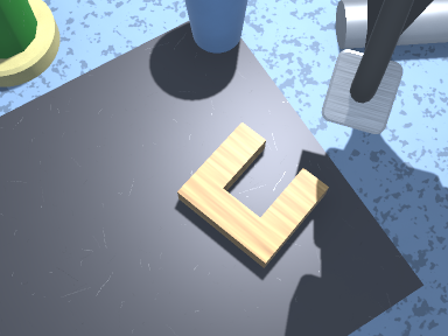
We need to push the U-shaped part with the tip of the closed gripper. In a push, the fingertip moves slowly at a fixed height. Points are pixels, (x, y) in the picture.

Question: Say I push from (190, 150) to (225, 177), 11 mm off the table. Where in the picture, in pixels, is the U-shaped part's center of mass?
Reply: (248, 197)

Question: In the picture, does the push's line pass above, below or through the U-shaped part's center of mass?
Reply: Through it

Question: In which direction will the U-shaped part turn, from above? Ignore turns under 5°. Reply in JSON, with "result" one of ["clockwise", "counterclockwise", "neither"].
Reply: {"result": "neither"}
